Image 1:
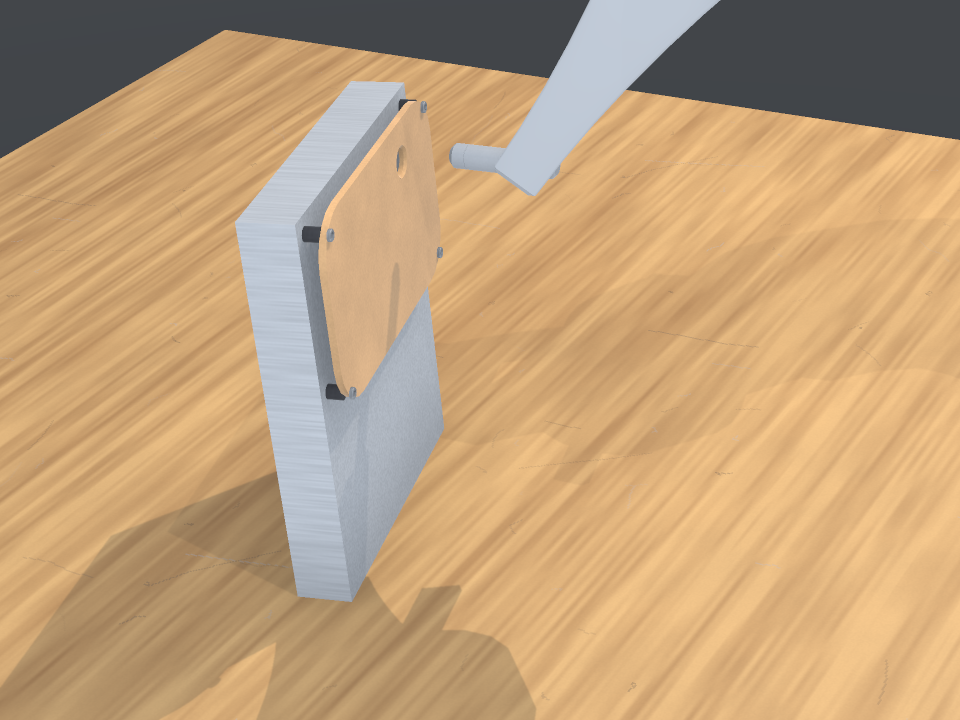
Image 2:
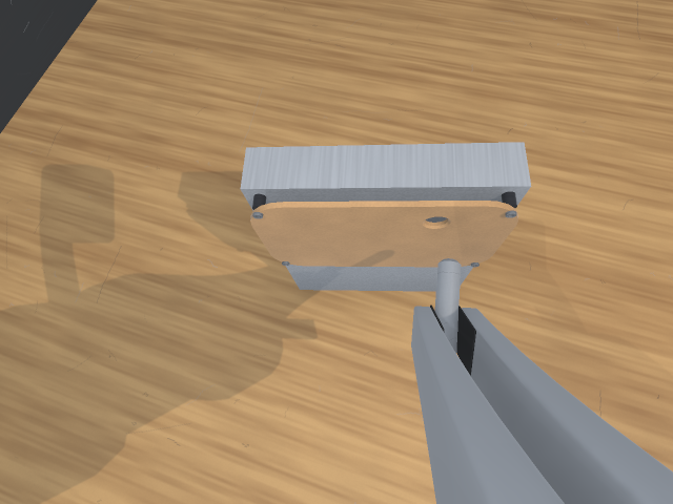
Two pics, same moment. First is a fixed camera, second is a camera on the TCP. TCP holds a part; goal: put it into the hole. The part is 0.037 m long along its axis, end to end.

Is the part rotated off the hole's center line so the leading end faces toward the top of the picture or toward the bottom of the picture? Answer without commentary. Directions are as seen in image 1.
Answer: Up
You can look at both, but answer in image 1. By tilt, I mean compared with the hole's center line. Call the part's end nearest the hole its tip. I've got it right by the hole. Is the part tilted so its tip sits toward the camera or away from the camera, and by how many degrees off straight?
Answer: Tip away from the camera, 5°
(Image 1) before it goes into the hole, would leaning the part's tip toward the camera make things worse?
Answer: no
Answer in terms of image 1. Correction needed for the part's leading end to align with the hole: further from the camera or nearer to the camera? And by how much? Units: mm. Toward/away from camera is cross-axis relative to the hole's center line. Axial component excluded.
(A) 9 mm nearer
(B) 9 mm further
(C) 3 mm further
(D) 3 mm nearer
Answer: D
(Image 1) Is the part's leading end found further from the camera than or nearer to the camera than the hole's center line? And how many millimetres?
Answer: Further, 3 mm
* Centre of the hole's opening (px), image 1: [401, 161]
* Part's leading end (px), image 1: [452, 155]
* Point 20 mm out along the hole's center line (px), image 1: [460, 163]
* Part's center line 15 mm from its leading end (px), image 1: [494, 159]
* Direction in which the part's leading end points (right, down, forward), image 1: [-0.92, -0.14, 0.36]
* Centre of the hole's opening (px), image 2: [436, 222]
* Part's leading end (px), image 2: [449, 260]
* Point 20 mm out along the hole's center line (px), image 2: [439, 271]
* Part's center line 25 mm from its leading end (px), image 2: [445, 327]
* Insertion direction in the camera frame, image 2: [0.03, -0.93, 0.36]
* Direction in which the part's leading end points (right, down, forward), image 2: [0.15, -0.93, 0.33]
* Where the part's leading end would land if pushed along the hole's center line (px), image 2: [446, 221]
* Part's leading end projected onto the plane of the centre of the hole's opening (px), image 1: [404, 153]
